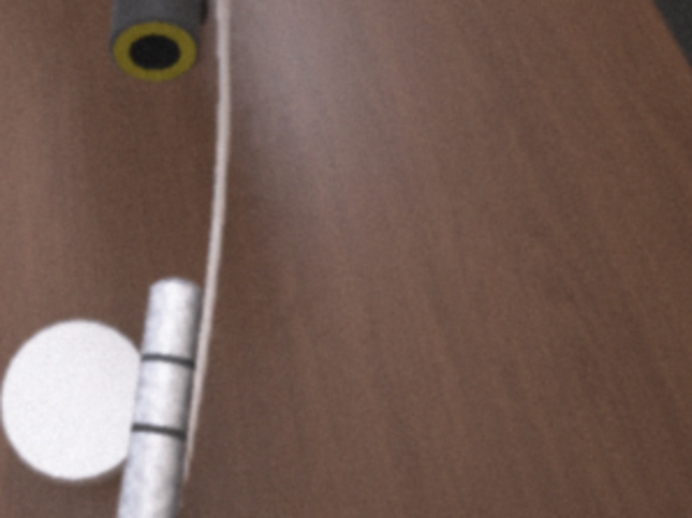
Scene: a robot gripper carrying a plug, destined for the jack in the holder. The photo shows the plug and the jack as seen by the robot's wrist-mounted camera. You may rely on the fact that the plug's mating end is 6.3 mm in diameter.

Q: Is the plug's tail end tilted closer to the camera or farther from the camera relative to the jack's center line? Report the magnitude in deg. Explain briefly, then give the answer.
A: Tip at (178, 285)
20 mm back along its center line: (155, 462)
If it were straight, that would be at (175, 462)
The difference has a component of 2.7 px farther from the camera
At about 1.56 px/mm, that's 2.7 / 1.56 = 1.7 mm
Its tail end leans asin(1.7 / 20) = 5° that way, so its tip points closer to the camera
Final answer: Farther, 5°
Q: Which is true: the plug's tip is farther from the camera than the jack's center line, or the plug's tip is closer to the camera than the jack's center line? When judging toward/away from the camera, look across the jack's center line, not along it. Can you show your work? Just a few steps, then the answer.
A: Tip at (178, 285), jack at (154, 52)
Gap along the axis ≈ 28.6 mm
Pushed straight in, it lands at (181, 96)
Its miss has a component of 43.2 px farther from the camera
Scale that way ≈ 5.0 px/mm
Offset = 43.2 / 5.0 = 8.6 mm
Final answer: Farther
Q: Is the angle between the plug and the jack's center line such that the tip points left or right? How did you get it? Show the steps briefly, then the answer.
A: Tip at (178, 285)
20 mm back along its center line: (155, 462)
If it were straight, that would be at (175, 462)
The difference has a component of 20.0 px left
At about 9.54 px/mm, that's 20.0 / 9.54 = 2.1 mm
Its tail end leans asin(2.1 / 20) = 6° that way, so its tip points right
Final answer: Right
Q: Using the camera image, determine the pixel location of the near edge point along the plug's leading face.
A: (178, 279)
